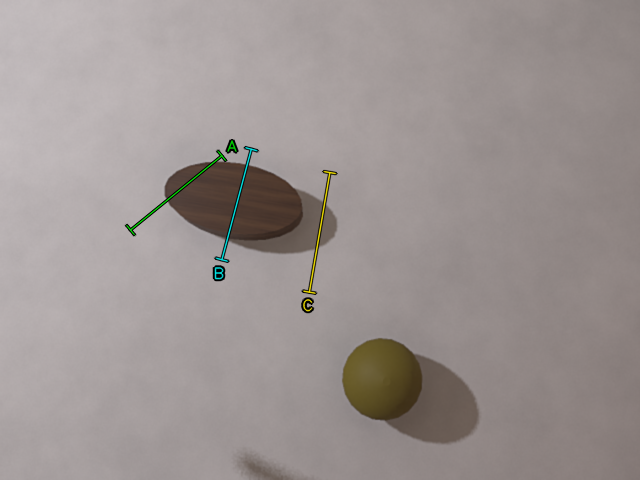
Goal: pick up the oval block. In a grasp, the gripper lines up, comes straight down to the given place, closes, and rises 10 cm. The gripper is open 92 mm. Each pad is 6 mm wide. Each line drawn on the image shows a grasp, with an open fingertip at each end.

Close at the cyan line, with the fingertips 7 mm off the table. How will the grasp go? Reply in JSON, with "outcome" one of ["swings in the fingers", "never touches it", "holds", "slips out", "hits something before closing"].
{"outcome": "holds"}

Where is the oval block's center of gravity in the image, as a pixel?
(235, 201)
